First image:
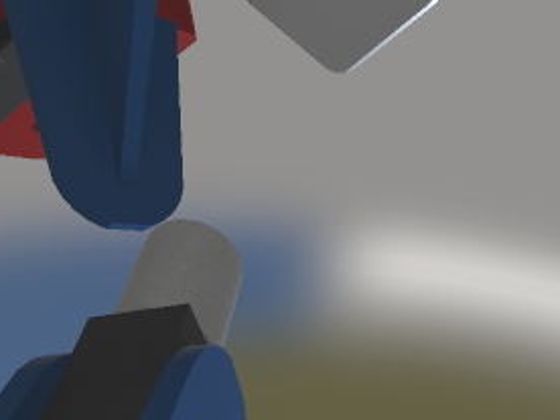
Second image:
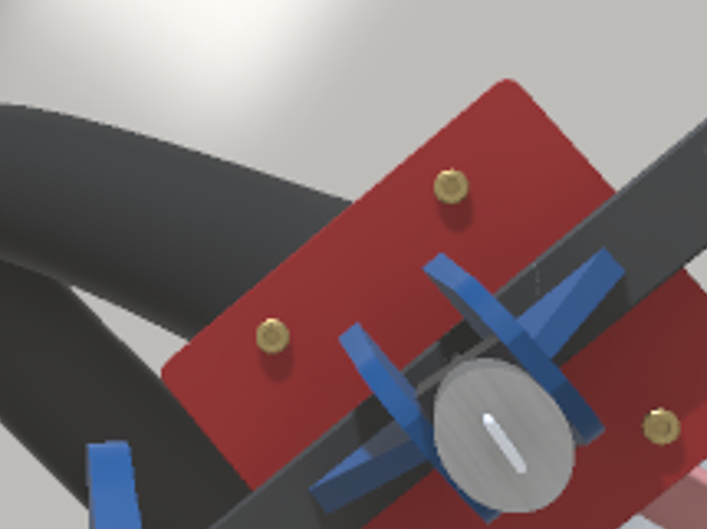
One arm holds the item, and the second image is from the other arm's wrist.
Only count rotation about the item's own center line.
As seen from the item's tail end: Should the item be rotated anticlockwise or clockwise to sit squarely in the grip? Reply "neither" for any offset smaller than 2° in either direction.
clockwise

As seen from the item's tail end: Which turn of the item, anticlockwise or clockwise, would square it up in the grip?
clockwise
